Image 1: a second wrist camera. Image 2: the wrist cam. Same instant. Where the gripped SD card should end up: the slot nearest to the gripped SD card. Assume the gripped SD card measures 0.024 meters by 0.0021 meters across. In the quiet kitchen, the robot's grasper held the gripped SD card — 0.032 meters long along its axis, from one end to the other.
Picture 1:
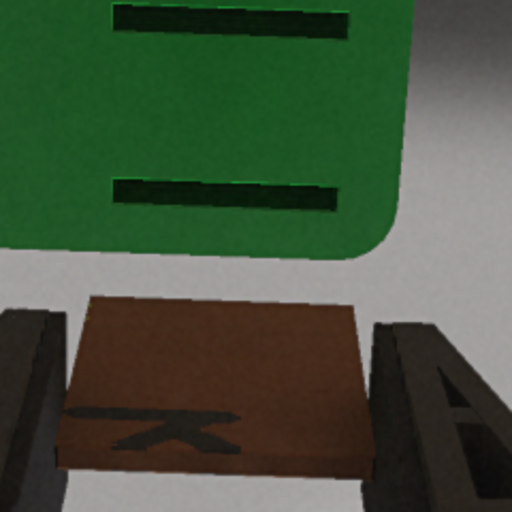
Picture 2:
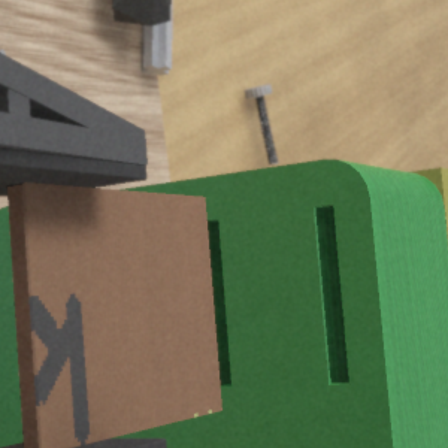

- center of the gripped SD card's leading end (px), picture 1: (221, 310)
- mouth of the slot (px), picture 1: (225, 195)
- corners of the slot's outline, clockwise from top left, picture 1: (112, 179), (338, 187), (336, 211), (112, 203)
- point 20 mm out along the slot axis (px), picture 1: (223, 255)
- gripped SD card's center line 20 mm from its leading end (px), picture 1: (217, 398)
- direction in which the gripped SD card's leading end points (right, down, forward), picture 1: [0.01, -0.46, 0.89]
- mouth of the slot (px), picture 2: (331, 294)
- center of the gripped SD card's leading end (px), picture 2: (206, 303)
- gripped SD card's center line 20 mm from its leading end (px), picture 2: (102, 311)
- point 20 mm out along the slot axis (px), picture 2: (264, 299)
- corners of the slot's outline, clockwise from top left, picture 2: (314, 208), (332, 205), (348, 383), (330, 383)
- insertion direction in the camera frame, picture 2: [0.55, 0.04, 0.83]
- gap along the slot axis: 34.5 mm
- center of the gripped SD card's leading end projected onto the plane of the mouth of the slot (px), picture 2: (333, 294)
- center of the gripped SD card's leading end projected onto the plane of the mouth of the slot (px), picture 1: (225, 197)
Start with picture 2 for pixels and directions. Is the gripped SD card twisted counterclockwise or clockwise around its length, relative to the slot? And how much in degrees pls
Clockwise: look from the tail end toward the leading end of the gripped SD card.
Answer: 0 degrees
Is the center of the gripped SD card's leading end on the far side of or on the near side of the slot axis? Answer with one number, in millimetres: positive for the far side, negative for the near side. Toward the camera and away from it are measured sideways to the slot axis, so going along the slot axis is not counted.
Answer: -0.3
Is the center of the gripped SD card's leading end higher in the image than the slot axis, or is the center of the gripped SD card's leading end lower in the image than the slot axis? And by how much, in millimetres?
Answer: 0.0 mm
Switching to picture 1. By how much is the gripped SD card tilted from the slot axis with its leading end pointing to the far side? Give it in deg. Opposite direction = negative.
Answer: 0
